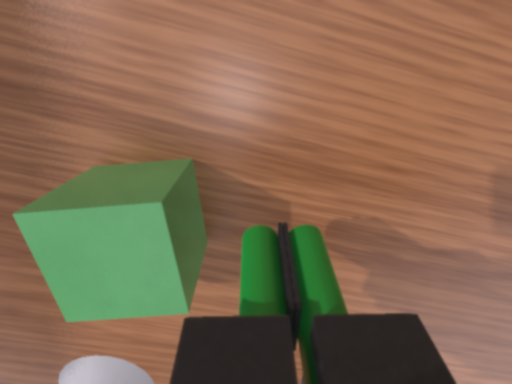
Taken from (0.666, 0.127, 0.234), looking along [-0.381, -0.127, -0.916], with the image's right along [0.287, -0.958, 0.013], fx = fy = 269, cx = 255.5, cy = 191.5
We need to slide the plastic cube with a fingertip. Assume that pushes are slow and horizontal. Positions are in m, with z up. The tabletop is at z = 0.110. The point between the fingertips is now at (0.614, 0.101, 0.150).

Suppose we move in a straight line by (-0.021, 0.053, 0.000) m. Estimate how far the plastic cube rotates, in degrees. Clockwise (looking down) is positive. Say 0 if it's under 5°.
0
